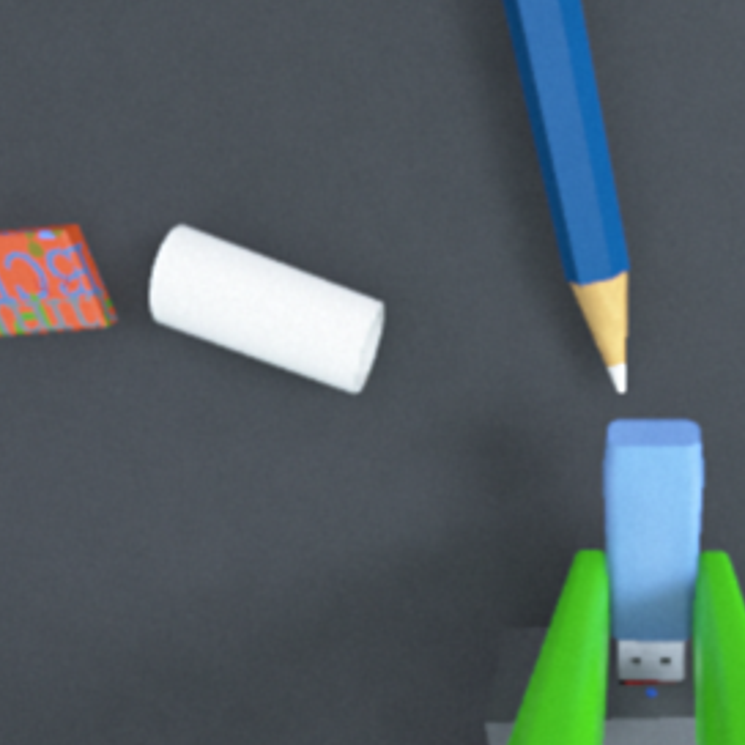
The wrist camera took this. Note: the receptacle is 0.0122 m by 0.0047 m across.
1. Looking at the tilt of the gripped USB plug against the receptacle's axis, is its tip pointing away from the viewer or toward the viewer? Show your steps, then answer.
If it were straight, the gripped USB plug would be seen about 51° from end-on
It's seen about 41° from end-on
Its back end leans 51 - 41 = 10° toward the viewer, so its tip points away from the viewer
=> Away
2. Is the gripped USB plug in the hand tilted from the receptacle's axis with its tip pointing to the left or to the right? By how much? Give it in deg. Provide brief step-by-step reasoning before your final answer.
Tip at (650, 671)
50 mm back along its center line: (653, 450)
If it were straight, that would be at (639, 423)
The difference has a component of 12.2 px to the right
At about 6.57 px/mm, that's 12.2 / 6.57 = 1.9 mm
Its back end leans asin(1.9 / 50) = 2° that way, so its tip points to the left
=> Left, 2°
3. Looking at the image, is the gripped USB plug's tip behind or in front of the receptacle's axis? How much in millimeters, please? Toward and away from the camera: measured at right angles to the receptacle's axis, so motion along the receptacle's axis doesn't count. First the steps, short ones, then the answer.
Tip at (650, 671), receptacle at (651, 675)
Gap along the axis ≈ 2.7 mm
Pushed straight in, it lands at (651, 682)
Its miss has a component of 6.7 px toward the viewer
Scale that way ≈ 3.36 px/mm
Offset = 6.7 / 3.36 = 2.0 mm
=> In front, 2.0 mm
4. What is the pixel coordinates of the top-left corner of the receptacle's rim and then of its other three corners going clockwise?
(619, 668), (682, 667), (683, 682), (618, 684)
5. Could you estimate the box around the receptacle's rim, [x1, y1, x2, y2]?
[618, 667, 683, 684]
